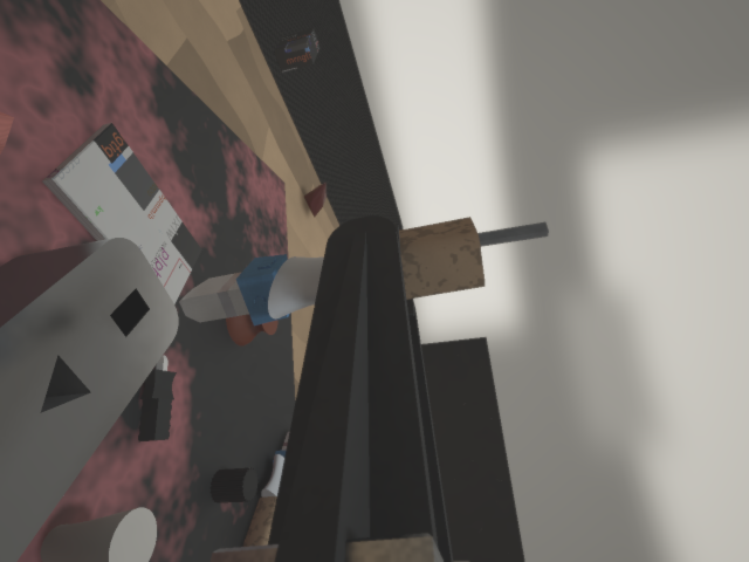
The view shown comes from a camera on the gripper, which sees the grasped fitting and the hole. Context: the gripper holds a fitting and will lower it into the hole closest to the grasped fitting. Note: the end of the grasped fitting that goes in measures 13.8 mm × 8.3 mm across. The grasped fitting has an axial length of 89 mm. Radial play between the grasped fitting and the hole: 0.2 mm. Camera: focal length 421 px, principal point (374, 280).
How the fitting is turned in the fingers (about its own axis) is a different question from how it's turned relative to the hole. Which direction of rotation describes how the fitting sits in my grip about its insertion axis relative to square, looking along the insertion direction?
Clockwise
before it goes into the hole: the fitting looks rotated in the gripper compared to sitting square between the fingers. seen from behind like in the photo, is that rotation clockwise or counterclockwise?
clockwise
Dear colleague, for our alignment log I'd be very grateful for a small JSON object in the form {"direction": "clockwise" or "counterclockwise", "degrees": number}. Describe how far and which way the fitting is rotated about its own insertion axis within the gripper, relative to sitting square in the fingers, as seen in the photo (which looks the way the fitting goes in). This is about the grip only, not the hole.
{"direction": "clockwise", "degrees": 19}
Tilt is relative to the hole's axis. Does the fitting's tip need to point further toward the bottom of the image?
No
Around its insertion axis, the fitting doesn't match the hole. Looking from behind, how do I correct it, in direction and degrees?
Counter-clockwise by 9°
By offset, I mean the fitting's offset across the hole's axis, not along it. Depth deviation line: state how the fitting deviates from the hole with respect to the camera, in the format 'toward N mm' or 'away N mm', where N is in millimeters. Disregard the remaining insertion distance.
toward 3.1 mm
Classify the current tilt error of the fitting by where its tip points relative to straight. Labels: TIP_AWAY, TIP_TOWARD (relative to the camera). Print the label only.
TIP_TOWARD
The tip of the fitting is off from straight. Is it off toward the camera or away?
toward
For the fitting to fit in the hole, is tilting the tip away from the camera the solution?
Yes
